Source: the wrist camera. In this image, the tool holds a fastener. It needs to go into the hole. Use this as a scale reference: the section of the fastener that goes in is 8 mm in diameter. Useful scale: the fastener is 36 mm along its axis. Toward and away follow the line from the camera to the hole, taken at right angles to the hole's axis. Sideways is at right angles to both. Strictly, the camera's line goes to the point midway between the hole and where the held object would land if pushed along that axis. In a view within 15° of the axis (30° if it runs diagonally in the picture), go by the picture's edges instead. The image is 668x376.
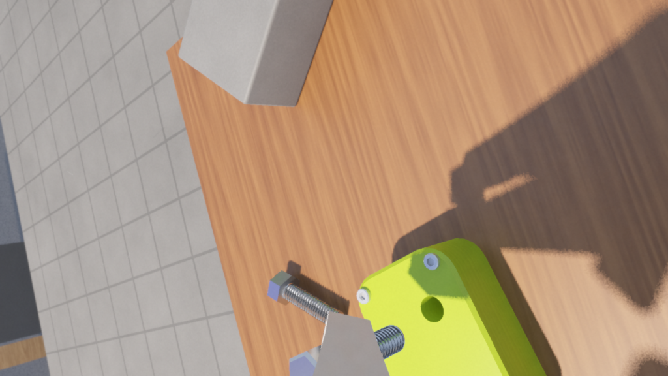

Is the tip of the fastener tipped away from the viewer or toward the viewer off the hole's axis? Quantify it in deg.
Toward, 1.9°
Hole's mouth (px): (432, 309)
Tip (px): (394, 337)
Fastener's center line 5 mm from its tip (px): (384, 343)
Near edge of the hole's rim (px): (442, 304)
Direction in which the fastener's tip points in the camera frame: [0.67, -0.08, 0.74]
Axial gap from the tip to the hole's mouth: 22 mm
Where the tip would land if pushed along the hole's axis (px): (433, 318)
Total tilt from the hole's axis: 2.0°
